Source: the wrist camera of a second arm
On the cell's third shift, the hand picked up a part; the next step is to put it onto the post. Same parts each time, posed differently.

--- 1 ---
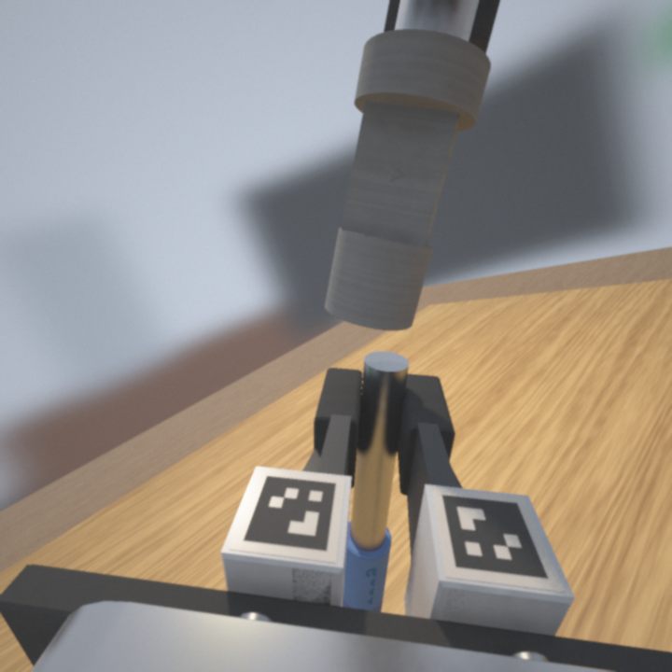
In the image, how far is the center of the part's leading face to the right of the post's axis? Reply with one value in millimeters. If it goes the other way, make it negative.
-5.7

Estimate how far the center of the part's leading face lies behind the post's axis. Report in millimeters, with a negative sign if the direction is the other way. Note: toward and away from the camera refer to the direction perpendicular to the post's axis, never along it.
-2.1

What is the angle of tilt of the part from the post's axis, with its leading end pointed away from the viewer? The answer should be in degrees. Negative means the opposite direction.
-5
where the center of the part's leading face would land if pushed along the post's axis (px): (364, 362)
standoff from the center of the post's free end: 12.9 mm

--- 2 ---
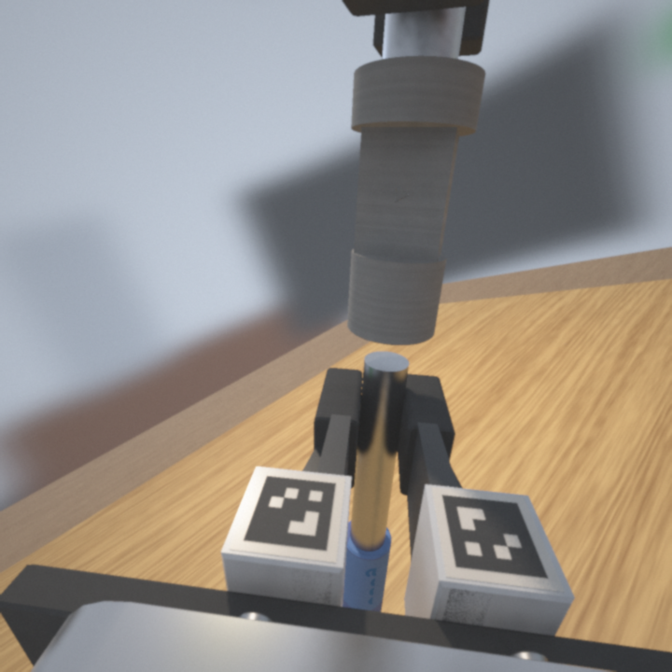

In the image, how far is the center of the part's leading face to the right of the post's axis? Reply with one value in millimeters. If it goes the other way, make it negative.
0.0

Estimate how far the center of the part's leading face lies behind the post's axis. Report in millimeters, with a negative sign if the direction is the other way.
0.0

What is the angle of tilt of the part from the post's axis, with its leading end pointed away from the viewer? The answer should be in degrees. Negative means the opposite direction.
0
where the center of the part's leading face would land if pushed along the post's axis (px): (386, 360)
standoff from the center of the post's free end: 9.3 mm

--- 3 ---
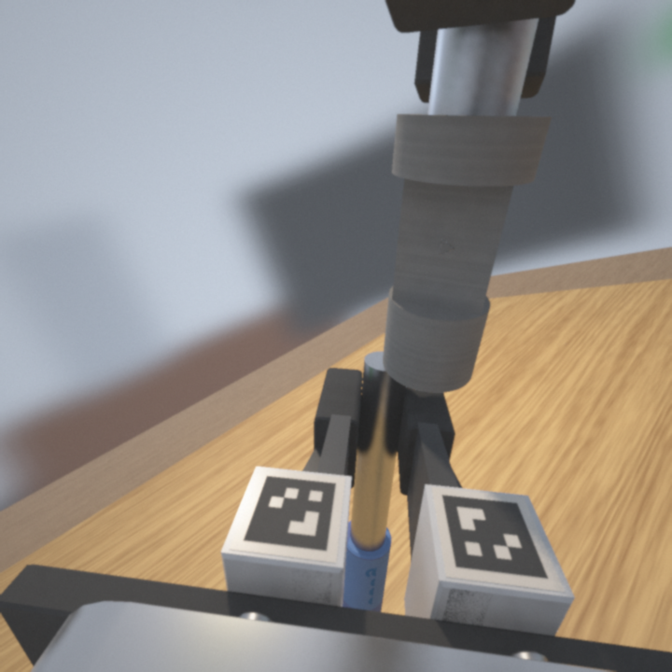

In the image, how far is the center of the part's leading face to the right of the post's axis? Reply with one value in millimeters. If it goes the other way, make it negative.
+10.0

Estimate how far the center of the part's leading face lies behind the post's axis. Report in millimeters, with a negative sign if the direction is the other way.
-2.7

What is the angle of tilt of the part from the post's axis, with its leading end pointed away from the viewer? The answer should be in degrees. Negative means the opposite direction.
+9
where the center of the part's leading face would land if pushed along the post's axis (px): (425, 371)
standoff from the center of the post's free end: 1.8 mm

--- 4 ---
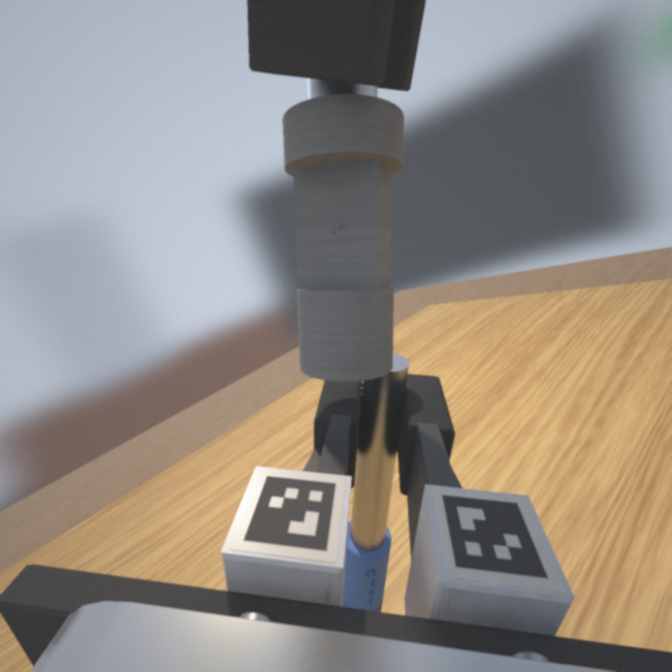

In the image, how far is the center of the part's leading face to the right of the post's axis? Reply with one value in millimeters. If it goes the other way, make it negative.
-9.8

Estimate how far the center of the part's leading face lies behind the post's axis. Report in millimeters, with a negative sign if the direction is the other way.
-10.5

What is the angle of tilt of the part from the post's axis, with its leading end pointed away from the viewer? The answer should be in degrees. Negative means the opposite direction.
-12
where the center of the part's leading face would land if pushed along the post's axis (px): (345, 376)
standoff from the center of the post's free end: 2.5 mm

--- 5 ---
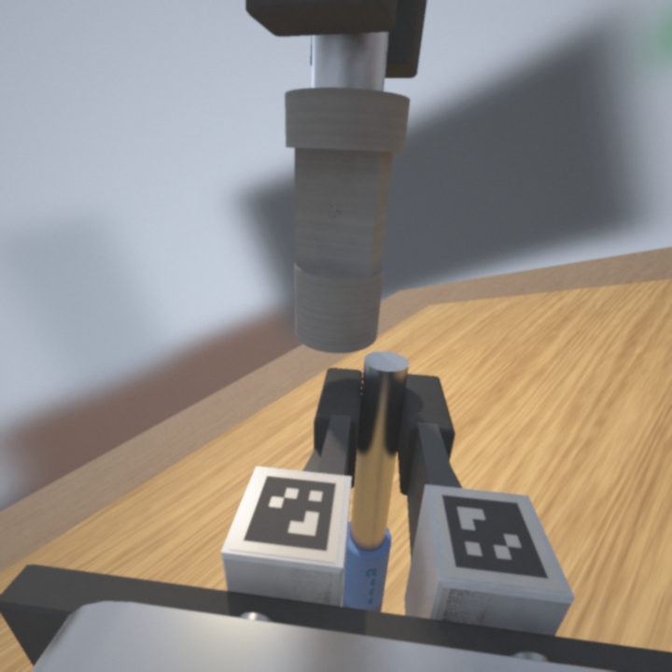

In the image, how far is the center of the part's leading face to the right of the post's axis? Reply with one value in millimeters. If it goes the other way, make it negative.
-13.9

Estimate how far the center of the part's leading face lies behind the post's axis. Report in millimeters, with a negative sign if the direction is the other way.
+2.9

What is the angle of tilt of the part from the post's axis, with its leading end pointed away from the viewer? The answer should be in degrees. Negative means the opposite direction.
+4
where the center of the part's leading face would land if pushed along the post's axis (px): (335, 351)
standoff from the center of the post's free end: 5.4 mm

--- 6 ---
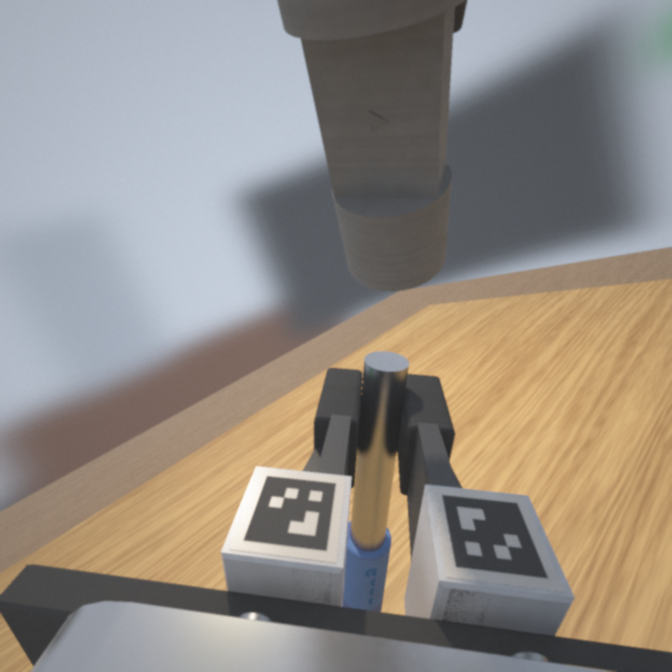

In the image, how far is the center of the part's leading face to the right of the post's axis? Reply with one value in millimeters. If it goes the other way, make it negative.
-0.6

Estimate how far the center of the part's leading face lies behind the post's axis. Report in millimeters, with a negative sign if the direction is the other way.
-3.3

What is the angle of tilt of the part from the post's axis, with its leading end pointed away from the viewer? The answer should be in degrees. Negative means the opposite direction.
+33
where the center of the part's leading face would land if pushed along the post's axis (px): (383, 366)
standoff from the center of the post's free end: 27.9 mm

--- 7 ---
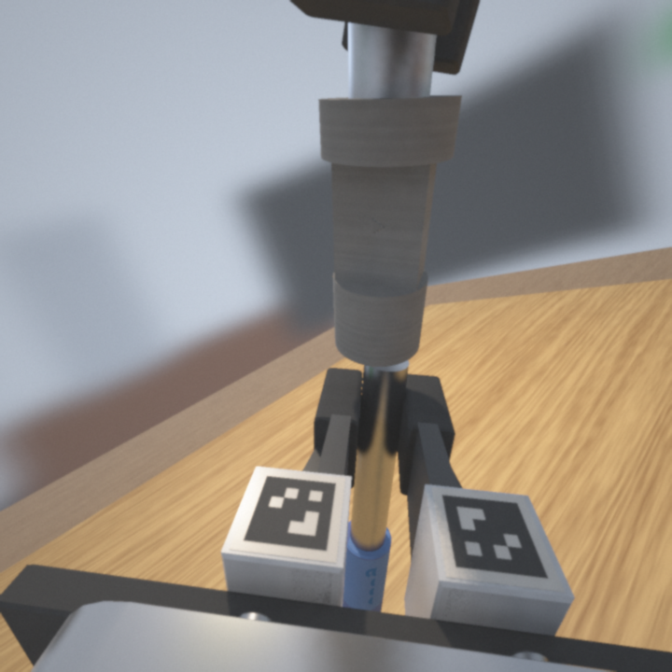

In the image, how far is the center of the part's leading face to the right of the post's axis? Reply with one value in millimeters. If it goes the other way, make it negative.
-3.0

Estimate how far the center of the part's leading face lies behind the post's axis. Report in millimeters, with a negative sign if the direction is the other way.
+0.7

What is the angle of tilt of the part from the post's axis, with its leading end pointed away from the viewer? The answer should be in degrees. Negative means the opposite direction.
+12
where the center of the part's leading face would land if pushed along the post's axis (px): (375, 358)
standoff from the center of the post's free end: 5.0 mm

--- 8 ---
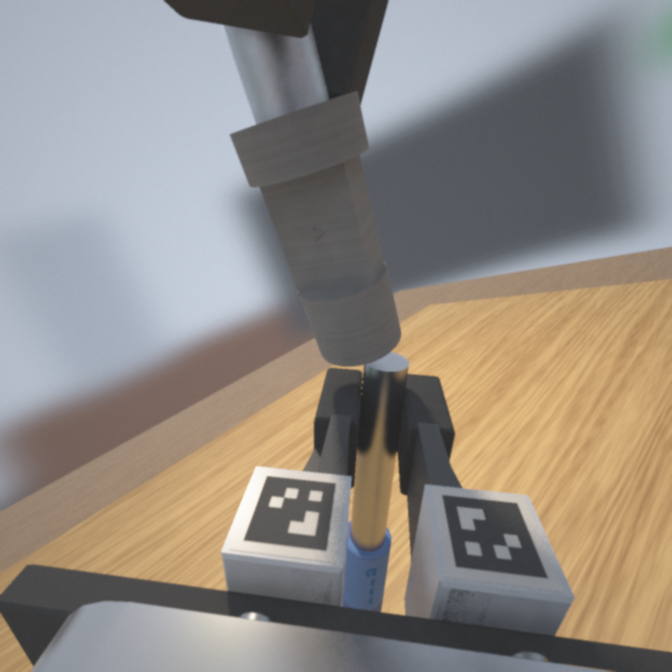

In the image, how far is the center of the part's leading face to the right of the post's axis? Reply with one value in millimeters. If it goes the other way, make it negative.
-7.3

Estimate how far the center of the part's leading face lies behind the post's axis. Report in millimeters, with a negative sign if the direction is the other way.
+1.1

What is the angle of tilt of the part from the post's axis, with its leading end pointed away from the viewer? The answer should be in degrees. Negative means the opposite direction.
+12
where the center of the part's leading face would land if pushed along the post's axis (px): (359, 356)
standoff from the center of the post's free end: 4.5 mm
